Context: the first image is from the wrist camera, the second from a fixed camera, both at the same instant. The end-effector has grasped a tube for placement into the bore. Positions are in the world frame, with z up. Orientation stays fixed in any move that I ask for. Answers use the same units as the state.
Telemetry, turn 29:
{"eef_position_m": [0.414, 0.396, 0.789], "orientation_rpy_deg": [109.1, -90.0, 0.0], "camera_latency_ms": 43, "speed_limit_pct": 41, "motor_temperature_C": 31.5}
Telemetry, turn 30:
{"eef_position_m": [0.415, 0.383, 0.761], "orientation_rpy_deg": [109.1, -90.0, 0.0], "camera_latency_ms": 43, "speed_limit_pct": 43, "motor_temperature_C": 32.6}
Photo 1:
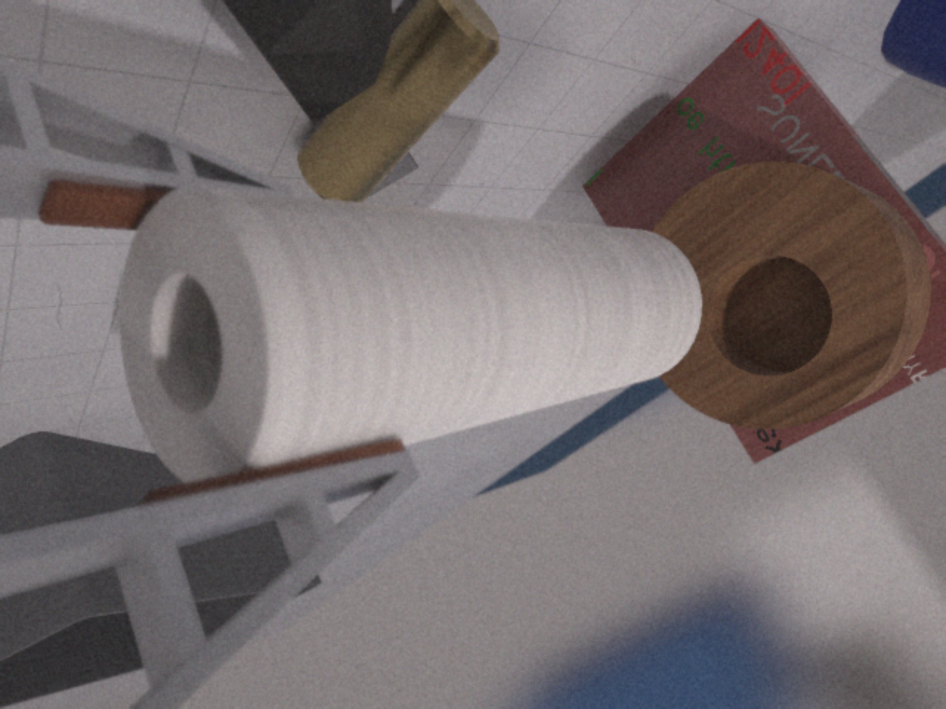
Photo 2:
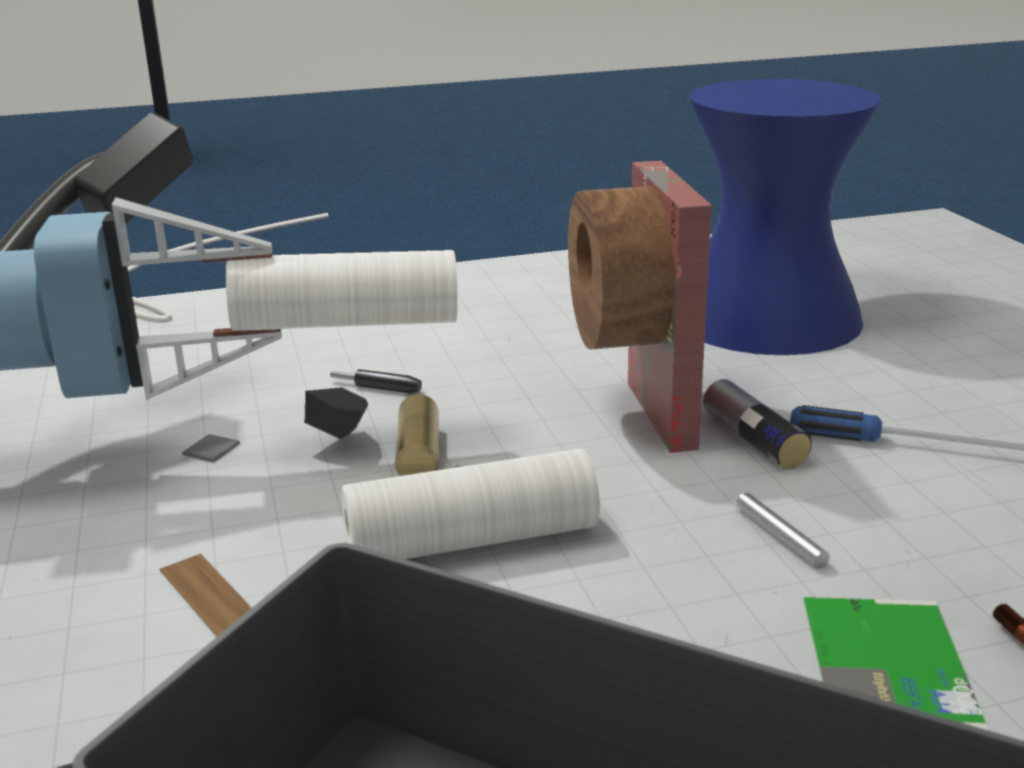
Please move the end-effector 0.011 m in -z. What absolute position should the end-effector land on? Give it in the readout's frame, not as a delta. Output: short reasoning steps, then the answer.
Now at [0.415, 0.383, 0.761]
Move by [0.000, 0.000, -0.011]
x: 0.415 + 0.000 = 0.415
y: 0.383 + 0.000 = 0.383
z: 0.761 - 0.011 = 0.750
Answer: [0.415, 0.383, 0.750]
